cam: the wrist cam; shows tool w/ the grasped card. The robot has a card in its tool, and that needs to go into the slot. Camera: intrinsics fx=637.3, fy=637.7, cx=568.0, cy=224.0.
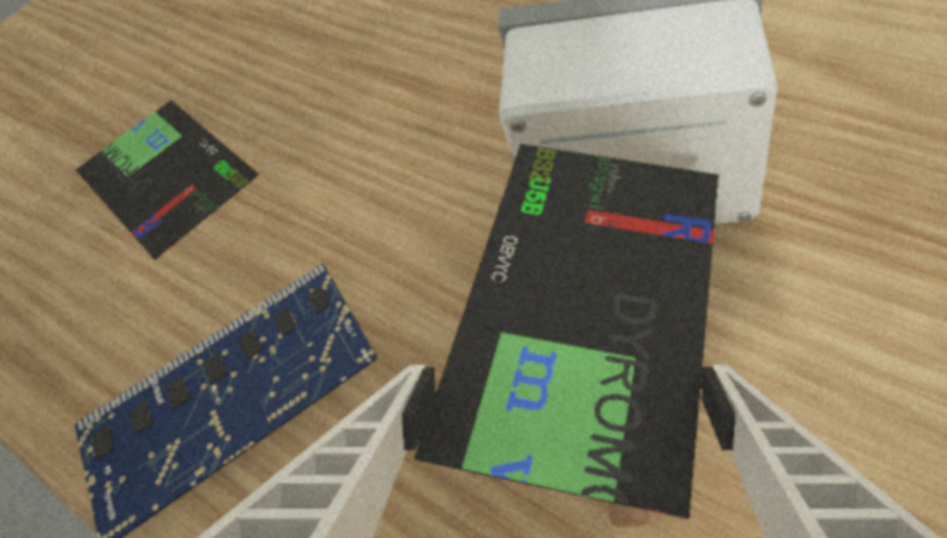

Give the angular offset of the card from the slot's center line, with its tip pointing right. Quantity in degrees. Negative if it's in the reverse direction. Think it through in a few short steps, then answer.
Tip at [617, 159]
50 mm back along its center line: [583, 323]
If it were straight, that would be at [626, 330]
The difference has a component of 41.9 px left
At about 4.45 px/mm, that's 41.9 / 4.45 = 9.4 mm
Its tail end leans asin(9.4 / 50) = 11° that way, so its tip points right
Answer: +11
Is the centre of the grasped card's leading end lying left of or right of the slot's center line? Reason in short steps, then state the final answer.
Tip at [617, 159], slot at [630, 132]
Gap along the axis ≈ 16.7 mm
Pushed straight in, it lands at [615, 113]
Its miss has a component of 14.0 px left
Scale that way ≈ 3.48 px/mm
Offset = 14.0 / 3.48 = 4.0 mm
Answer: left
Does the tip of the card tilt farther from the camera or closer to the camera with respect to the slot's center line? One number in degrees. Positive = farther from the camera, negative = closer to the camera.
+3
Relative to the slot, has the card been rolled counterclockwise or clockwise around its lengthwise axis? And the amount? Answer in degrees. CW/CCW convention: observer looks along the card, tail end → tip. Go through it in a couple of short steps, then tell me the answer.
Across its tip, its midline runs from [525, 144] to [713, 173]
Matched to the slot, that would run from [527, 155] to [715, 163]
So it's rolled about 9° clockwise
Answer: 9° clockwise
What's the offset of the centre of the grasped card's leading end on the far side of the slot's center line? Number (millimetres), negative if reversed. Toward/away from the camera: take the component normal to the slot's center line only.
-8.4
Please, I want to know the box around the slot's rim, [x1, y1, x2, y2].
[540, 120, 724, 144]
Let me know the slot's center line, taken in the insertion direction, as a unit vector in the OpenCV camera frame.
[0.01, -0.83, 0.56]
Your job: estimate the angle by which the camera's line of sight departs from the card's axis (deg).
48
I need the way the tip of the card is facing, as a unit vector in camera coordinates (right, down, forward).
[0.20, -0.79, 0.58]
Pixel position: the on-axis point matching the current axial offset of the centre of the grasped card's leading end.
[633, 177]
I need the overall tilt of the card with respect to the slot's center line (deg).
11
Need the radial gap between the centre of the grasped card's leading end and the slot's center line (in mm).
9.4
